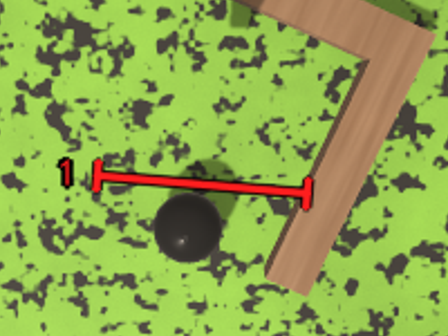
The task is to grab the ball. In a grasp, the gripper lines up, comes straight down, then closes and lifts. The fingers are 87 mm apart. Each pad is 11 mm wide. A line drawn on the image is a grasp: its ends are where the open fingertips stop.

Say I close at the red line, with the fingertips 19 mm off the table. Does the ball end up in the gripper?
No.
